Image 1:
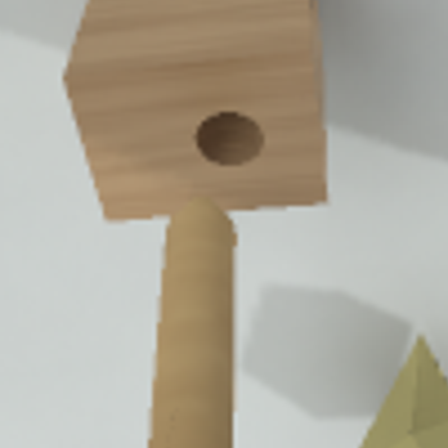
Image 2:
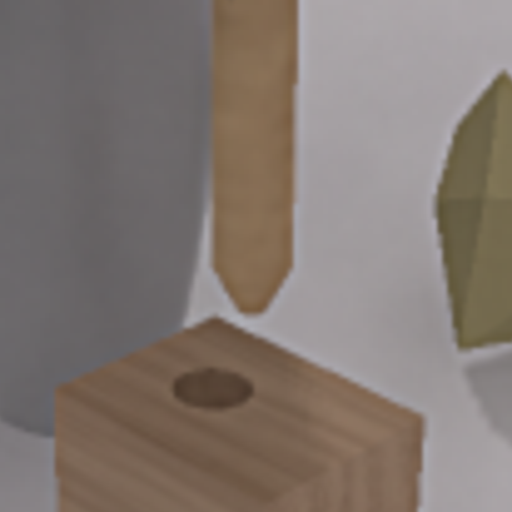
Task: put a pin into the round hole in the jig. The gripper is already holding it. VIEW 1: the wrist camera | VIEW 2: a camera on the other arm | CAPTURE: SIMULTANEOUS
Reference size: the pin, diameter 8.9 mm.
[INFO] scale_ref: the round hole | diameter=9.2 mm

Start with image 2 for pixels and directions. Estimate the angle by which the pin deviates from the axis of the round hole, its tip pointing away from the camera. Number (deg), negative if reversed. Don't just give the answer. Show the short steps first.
Tip at (251, 308)
30 mm back along its center line: (254, 49)
If it were straight, that would be at (260, 52)
The difference has a component of 2.7 px farther from the camera
At about 3.33 px/mm, that's 2.7 / 3.33 = 0.8 mm
Its tail end leans asin(0.8 / 30) = 2° that way, so its tip points closer to the camera
So: -2
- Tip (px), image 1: (202, 205)
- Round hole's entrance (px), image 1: (229, 139)
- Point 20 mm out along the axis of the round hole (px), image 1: (221, 239)
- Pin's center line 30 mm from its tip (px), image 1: (193, 386)
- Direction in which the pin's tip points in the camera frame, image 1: [-0.01, -0.76, 0.65]
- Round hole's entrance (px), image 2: (212, 388)
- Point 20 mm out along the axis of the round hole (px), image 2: (216, 228)
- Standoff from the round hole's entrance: 10.6 mm
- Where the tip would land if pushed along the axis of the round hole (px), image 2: (249, 392)
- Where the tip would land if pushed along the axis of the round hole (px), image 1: (207, 155)
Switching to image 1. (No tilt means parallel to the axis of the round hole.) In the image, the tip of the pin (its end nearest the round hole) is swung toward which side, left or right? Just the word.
left
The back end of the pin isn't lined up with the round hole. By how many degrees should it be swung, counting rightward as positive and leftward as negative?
-2°
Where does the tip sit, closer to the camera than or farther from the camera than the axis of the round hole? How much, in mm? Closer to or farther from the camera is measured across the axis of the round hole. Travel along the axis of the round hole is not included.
Farther, 3.1 mm
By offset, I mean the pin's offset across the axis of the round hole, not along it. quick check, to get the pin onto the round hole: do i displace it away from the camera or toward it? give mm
toward the camera, 3.1 mm
